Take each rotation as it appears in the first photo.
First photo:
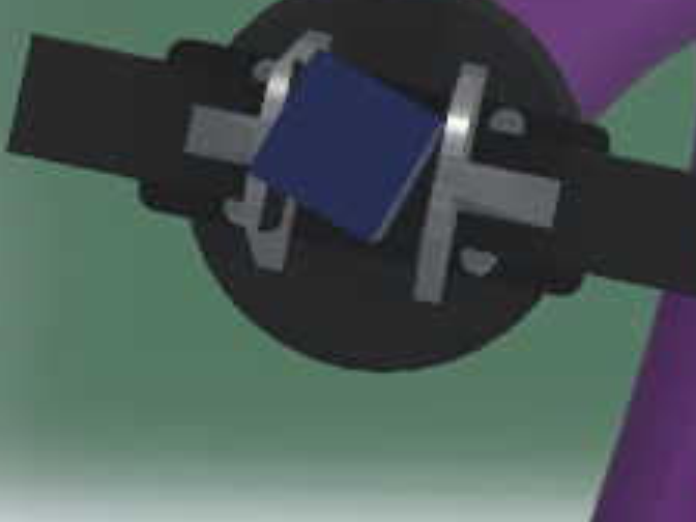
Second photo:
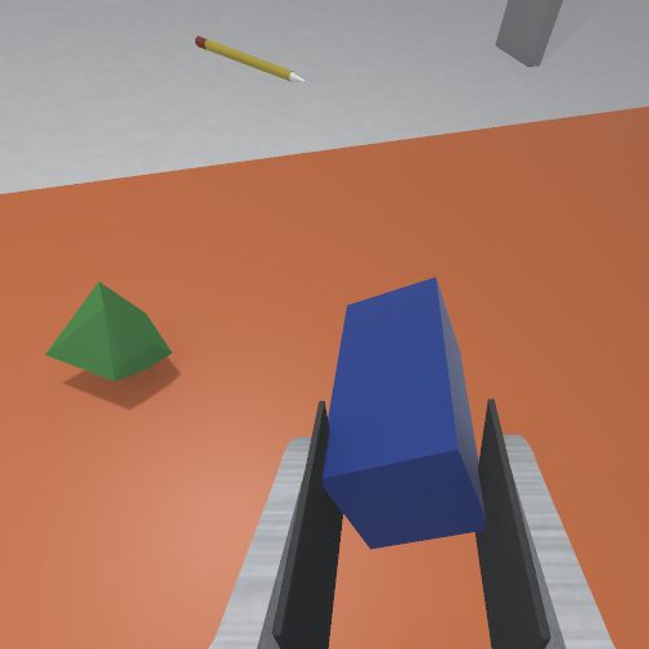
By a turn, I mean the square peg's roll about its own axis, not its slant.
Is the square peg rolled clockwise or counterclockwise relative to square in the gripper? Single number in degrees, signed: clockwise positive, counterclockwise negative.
18

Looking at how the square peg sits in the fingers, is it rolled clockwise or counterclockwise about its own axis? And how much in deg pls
clockwise, 18°
